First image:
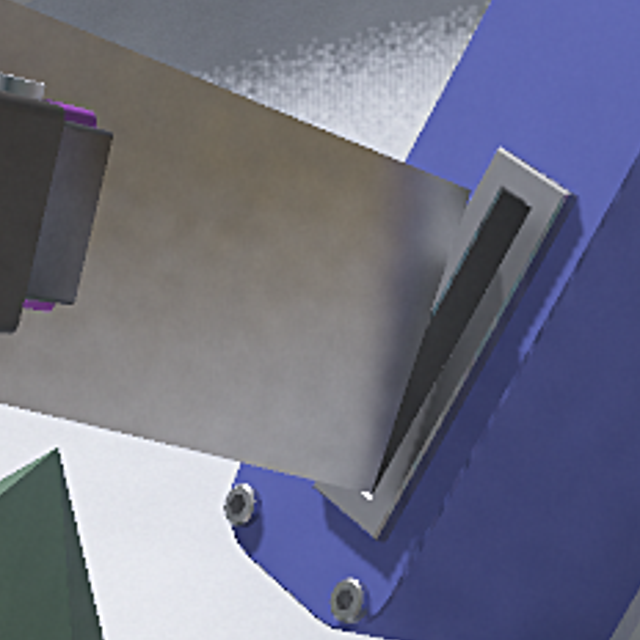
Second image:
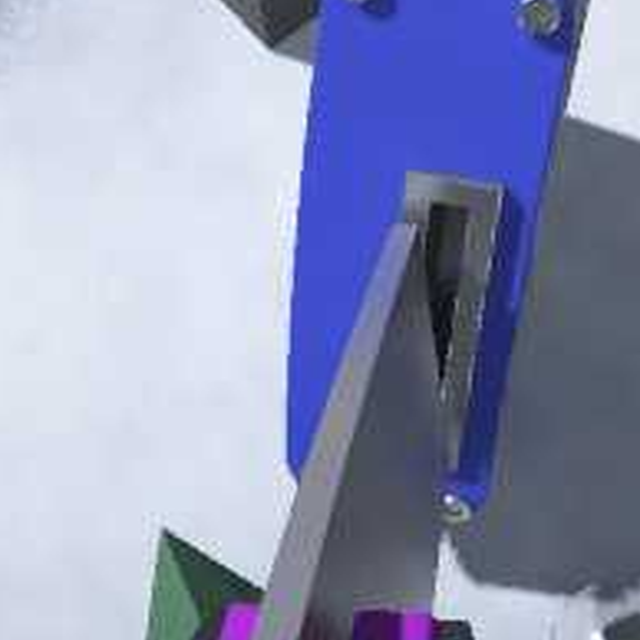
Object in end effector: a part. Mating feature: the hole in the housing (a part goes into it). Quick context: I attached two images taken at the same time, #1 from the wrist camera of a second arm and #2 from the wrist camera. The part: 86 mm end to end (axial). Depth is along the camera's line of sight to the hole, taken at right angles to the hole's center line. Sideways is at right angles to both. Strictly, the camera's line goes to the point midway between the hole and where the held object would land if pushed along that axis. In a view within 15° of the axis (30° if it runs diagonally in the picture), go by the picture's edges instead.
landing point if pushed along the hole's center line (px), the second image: (426, 337)
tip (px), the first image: (411, 339)
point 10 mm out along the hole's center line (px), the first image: (384, 325)
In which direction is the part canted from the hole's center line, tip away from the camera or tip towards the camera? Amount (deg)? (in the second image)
0°
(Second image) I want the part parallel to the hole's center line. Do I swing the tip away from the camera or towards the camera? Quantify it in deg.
0°
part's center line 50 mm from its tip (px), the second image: (375, 574)
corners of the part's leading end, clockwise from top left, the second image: (393, 224), (418, 223), (452, 456), (429, 457)
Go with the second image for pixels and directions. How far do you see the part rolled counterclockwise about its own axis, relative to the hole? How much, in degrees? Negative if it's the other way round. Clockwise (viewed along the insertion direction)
14
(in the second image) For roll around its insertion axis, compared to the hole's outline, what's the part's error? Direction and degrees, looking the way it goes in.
Counterclockwise 14°
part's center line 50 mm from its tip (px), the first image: (128, 247)
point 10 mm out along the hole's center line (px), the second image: (422, 367)
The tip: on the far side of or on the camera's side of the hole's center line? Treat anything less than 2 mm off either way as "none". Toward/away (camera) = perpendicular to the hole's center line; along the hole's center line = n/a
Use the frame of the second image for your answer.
none
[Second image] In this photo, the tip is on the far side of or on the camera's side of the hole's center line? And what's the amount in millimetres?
far side, 0.8 mm
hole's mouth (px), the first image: (435, 343)
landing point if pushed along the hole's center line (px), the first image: (429, 345)
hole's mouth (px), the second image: (431, 334)
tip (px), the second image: (423, 348)
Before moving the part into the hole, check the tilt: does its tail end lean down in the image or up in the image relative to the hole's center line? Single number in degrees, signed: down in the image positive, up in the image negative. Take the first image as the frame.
1
